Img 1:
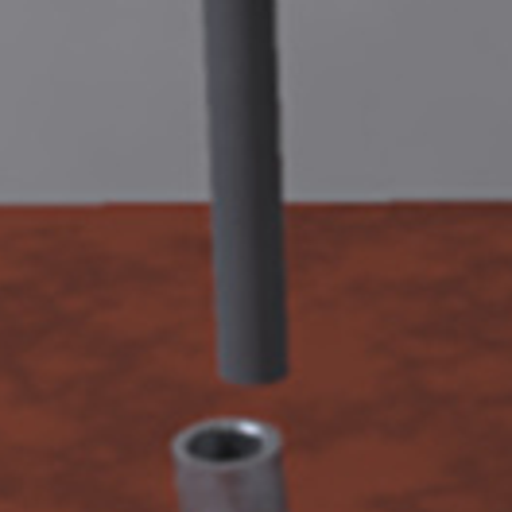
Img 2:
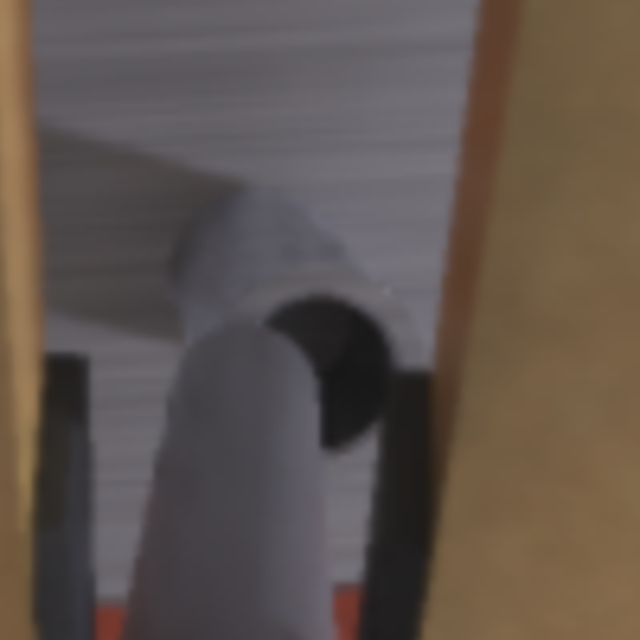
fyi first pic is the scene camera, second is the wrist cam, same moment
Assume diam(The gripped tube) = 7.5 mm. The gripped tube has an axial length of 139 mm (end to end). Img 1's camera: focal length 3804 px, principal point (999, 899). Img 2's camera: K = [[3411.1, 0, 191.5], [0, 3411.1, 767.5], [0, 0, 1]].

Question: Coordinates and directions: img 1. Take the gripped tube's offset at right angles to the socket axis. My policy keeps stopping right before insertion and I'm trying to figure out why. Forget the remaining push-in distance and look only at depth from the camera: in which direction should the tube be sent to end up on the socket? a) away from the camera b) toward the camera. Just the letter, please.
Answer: b
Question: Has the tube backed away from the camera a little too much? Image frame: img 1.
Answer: Yes
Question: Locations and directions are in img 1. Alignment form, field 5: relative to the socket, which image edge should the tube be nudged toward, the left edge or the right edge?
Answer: Left edge
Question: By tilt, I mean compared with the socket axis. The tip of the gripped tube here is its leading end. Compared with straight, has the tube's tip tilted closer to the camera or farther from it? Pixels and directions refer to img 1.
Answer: Closer to the camera.
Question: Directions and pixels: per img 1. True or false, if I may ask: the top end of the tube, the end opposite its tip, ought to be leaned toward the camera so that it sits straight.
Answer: True
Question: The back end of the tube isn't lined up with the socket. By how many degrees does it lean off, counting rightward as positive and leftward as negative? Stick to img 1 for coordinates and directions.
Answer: +4°
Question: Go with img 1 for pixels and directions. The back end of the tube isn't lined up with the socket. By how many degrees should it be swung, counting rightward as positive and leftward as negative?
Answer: -4°
